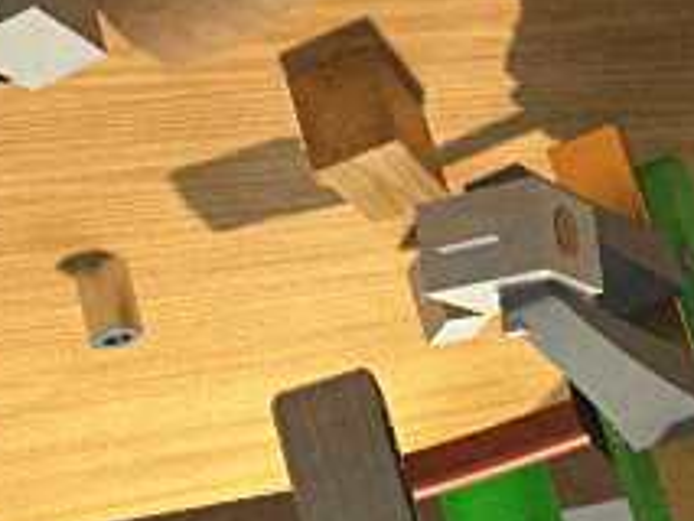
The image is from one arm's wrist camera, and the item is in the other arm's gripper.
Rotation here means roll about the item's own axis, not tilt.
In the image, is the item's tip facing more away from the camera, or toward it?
toward
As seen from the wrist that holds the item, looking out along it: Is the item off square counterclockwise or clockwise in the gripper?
counterclockwise
